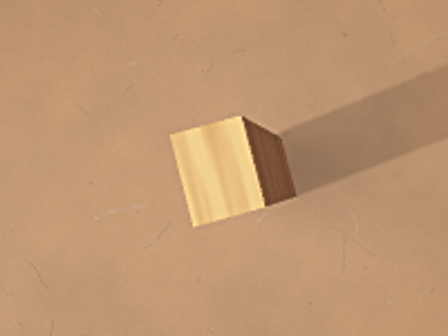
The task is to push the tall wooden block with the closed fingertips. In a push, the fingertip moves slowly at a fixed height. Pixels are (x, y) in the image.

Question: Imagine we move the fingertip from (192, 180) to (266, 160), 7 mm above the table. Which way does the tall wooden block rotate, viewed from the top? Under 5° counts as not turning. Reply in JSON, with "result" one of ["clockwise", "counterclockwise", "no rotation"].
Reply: {"result": "clockwise"}
